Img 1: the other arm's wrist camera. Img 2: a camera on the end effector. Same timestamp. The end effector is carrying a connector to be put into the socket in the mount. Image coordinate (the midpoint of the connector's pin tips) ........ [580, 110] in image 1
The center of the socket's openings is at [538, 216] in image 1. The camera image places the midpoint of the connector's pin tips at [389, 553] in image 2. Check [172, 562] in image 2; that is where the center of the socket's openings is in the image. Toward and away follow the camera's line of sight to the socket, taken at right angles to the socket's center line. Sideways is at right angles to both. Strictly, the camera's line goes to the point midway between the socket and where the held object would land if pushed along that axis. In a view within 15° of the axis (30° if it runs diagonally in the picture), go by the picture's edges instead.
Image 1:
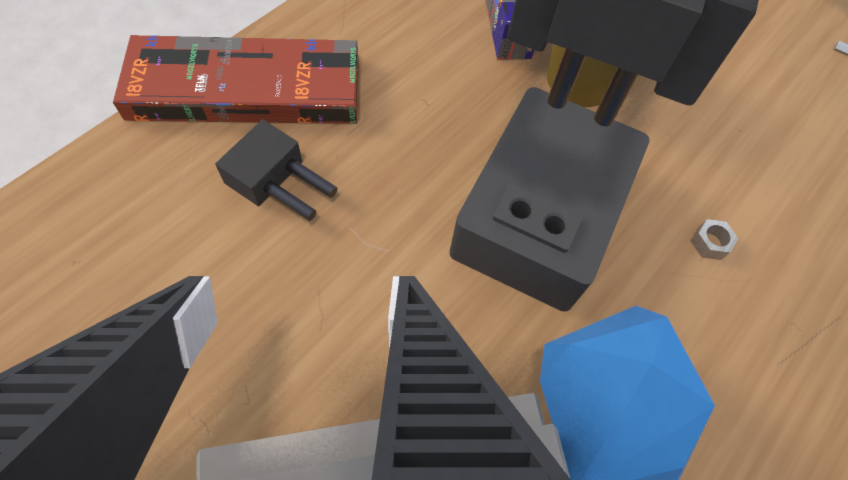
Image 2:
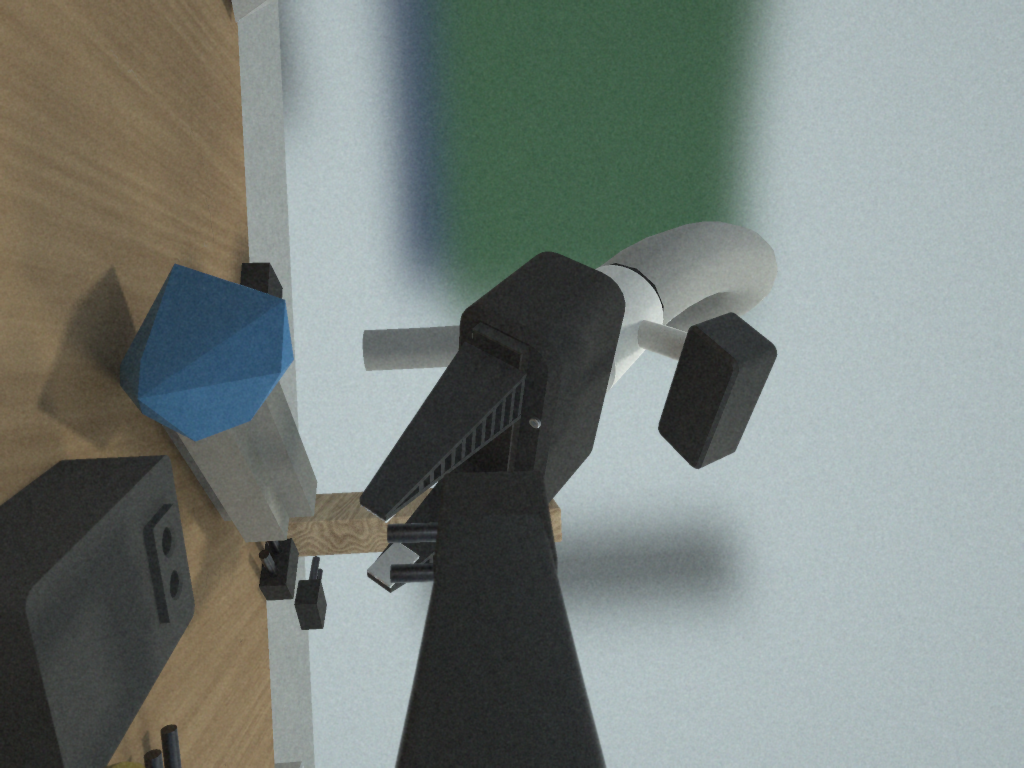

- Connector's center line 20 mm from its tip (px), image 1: [608, 45]
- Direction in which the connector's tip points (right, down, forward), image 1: [-0.08, 0.48, 0.87]
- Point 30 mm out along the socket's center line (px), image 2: [295, 555]
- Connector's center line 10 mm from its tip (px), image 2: [428, 552]
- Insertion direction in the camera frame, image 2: [-1.00, 0.04, -0.07]
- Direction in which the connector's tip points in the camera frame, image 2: [-1.00, 0.02, -0.03]
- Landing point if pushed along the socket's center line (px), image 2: [175, 566]
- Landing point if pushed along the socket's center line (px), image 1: [531, 216]
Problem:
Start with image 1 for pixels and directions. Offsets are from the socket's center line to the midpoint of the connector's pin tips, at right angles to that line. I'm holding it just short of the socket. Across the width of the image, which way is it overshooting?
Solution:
To the left.
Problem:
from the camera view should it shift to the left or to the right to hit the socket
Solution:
to the right
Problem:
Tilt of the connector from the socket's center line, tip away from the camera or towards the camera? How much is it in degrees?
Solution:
3° towards
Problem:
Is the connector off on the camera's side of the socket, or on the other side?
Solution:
the camera's side
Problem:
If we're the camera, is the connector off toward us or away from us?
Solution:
toward us
